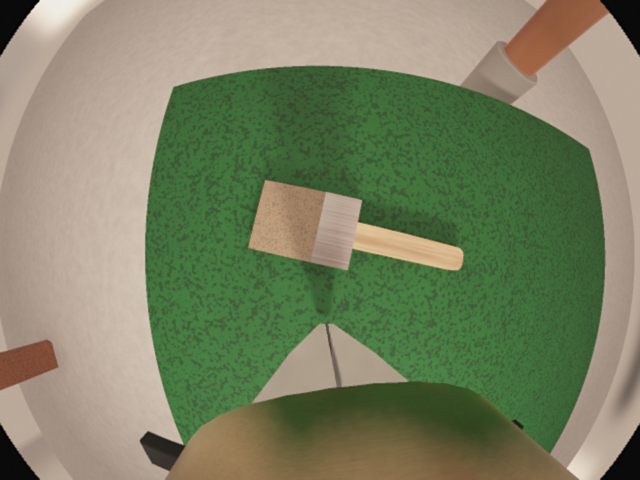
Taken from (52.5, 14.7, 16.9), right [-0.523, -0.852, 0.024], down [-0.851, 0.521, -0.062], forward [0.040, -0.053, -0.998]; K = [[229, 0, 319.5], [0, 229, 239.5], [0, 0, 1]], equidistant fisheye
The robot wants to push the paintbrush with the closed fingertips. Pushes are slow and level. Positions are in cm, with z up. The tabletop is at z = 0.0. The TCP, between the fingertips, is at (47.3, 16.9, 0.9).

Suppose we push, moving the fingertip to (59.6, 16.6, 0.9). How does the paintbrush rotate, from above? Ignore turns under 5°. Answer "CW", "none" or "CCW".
CW
